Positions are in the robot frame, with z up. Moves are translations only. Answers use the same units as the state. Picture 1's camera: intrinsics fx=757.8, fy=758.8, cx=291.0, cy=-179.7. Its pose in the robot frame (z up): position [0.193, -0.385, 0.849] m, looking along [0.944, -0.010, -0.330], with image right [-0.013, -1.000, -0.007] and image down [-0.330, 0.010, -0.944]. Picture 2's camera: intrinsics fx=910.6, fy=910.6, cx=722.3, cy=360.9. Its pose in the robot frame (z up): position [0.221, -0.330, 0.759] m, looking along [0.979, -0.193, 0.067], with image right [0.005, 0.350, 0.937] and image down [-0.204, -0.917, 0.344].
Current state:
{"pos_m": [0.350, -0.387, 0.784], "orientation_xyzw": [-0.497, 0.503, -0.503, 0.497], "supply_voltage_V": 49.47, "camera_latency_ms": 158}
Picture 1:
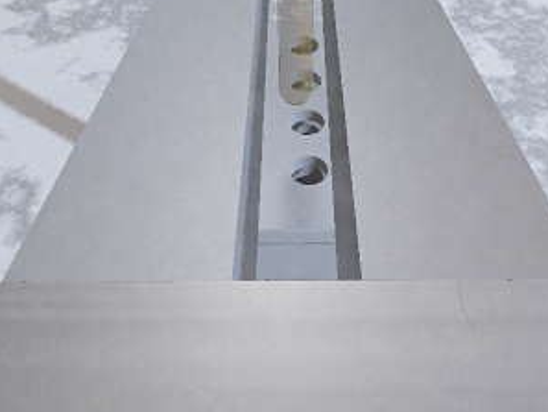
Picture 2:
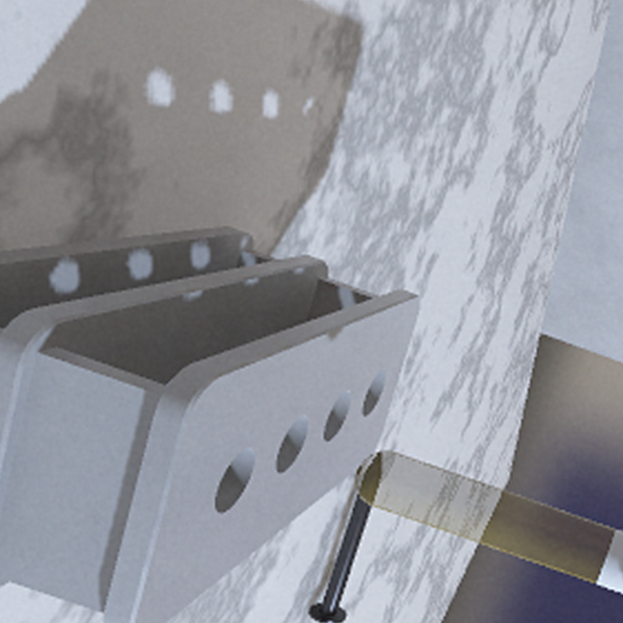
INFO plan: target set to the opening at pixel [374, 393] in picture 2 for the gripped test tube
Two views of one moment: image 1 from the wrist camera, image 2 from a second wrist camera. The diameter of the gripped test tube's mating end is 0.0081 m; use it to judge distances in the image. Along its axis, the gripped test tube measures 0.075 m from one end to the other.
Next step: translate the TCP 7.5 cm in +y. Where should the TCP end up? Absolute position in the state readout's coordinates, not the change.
[0.350, -0.312, 0.784]

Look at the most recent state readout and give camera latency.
158 ms
